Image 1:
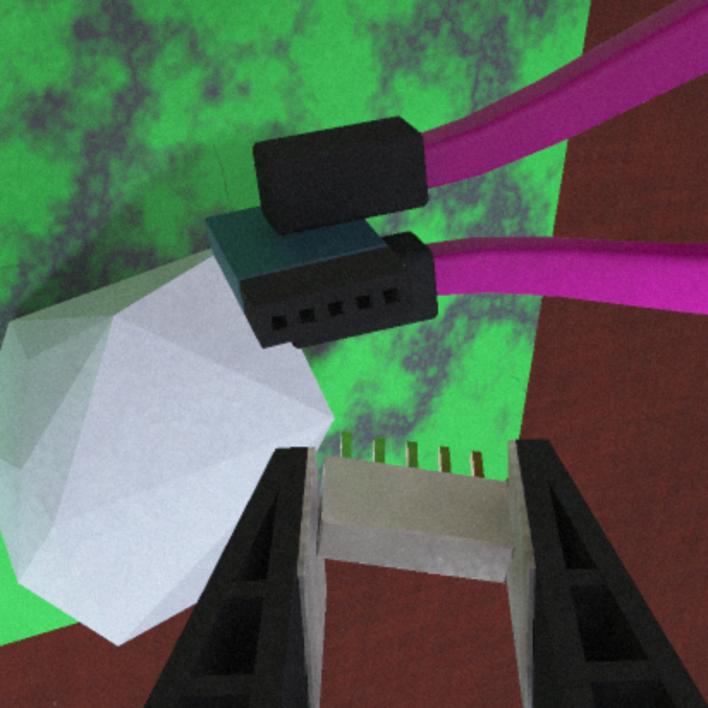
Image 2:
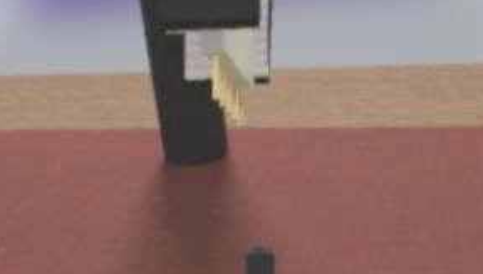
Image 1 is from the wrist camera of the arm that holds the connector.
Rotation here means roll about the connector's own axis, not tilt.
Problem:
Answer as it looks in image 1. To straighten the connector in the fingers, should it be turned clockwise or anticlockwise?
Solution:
anticlockwise
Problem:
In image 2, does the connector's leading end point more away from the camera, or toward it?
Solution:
toward
